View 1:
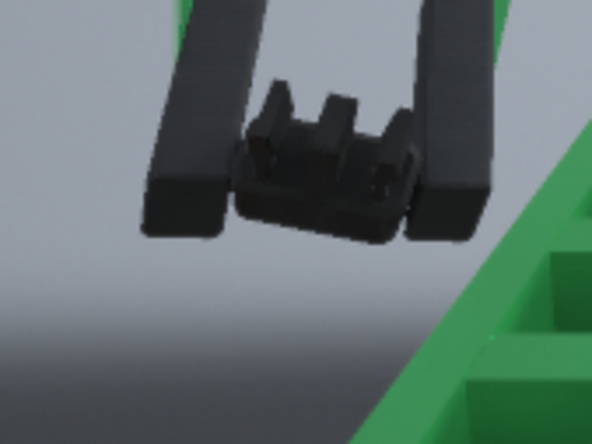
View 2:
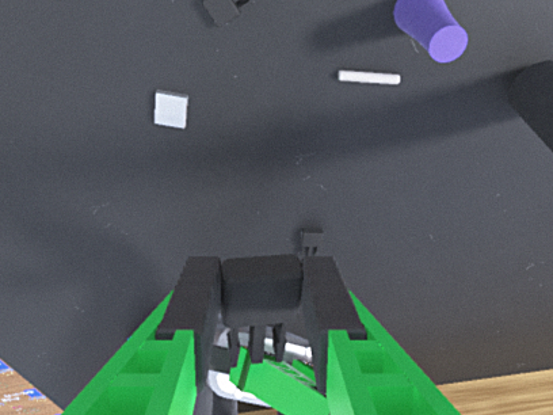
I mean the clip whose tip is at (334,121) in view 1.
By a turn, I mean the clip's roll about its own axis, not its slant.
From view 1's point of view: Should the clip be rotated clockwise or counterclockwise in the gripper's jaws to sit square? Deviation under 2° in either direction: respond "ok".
Counterclockwise

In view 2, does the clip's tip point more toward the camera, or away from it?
Away
